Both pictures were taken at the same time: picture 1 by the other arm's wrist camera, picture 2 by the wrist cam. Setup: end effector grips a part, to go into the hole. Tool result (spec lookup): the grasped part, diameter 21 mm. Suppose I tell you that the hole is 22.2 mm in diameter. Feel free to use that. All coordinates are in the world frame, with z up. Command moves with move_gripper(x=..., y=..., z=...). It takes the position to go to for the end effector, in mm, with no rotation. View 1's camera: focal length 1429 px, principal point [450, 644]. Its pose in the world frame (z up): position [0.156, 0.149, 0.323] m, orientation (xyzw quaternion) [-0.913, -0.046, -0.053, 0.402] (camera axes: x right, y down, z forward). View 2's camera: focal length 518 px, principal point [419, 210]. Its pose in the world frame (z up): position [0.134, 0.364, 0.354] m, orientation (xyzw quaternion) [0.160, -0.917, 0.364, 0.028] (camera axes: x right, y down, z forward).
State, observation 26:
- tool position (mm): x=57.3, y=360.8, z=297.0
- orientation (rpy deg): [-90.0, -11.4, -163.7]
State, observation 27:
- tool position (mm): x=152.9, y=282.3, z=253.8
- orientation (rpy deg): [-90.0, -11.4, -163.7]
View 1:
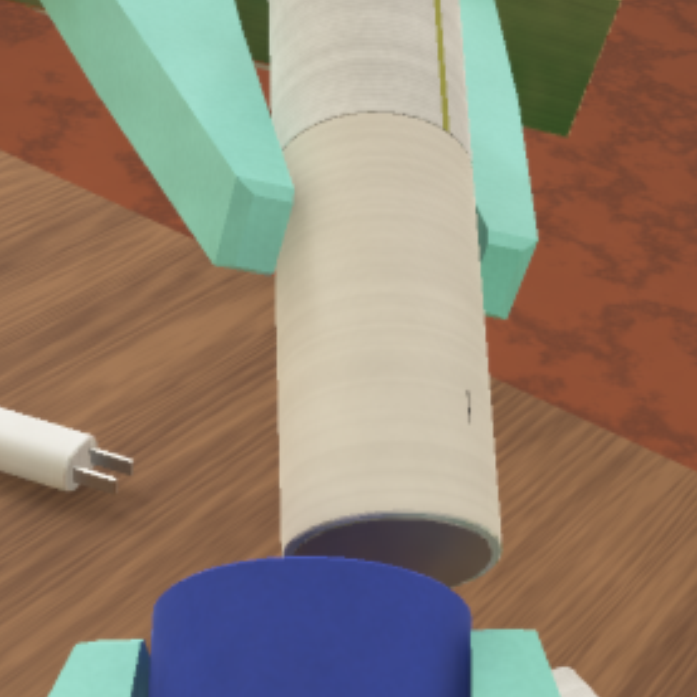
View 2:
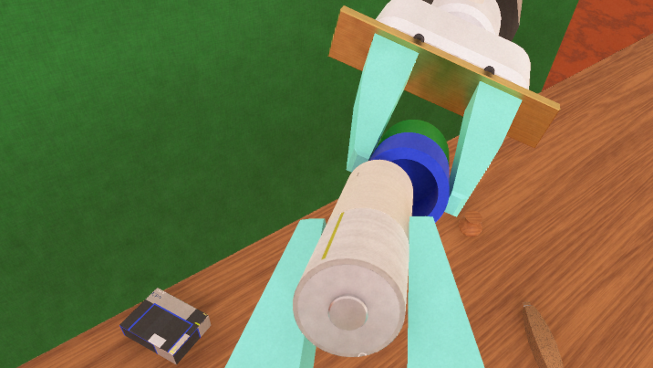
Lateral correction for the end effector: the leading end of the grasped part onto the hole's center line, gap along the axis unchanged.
move_gripper(x=145.6, y=281.5, z=253.5)
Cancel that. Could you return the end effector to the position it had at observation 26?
move_gripper(x=57.3, y=360.8, z=297.0)
